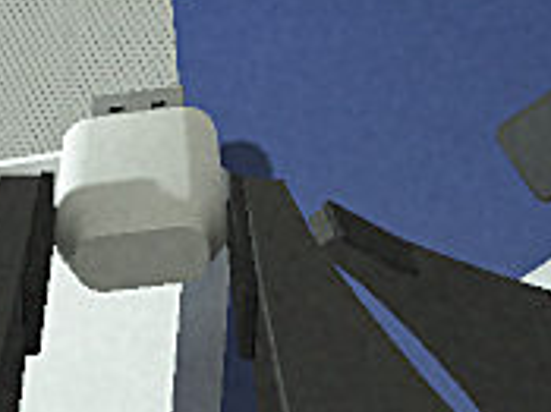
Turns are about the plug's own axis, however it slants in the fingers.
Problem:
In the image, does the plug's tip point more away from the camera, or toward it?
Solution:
Away
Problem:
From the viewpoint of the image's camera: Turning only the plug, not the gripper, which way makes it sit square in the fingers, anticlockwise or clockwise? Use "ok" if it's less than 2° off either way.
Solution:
Clockwise
